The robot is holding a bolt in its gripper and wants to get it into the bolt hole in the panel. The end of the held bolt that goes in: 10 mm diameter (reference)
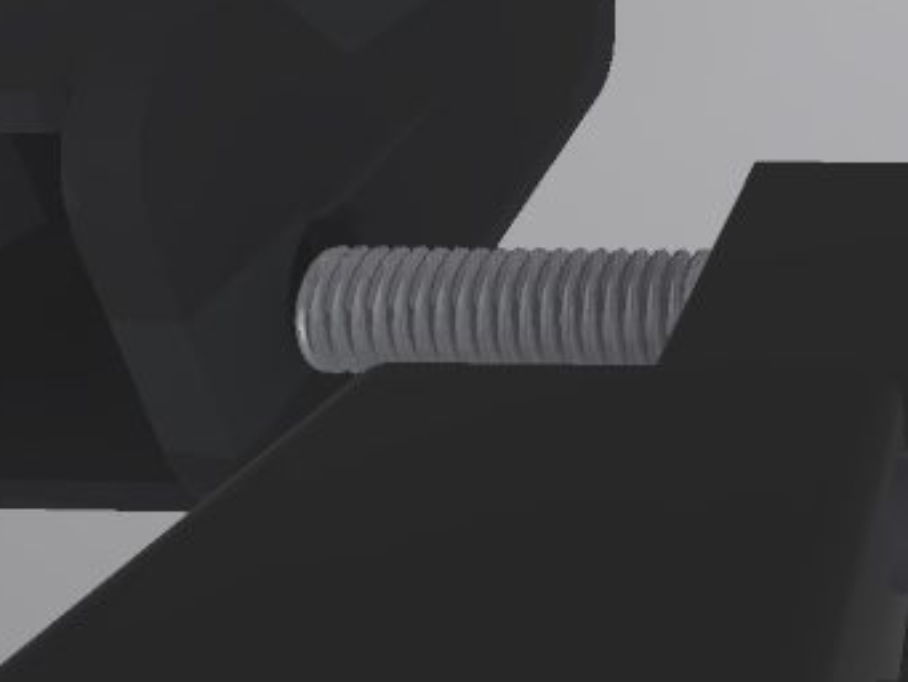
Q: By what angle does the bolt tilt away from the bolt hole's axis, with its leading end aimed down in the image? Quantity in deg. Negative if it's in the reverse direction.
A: 0

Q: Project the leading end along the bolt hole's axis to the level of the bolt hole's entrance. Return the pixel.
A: (312, 308)

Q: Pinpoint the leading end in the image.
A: (329, 308)

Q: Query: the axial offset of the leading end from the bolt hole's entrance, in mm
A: 1 mm

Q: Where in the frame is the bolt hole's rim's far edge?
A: (371, 281)

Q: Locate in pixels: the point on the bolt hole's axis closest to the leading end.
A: (351, 280)

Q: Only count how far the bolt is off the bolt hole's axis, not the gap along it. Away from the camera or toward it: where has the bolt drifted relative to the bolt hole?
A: Toward it

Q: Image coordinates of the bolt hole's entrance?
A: (336, 280)

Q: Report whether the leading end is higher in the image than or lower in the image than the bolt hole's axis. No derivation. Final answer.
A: lower

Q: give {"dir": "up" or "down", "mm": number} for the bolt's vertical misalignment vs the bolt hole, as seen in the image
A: {"dir": "down", "mm": 2}
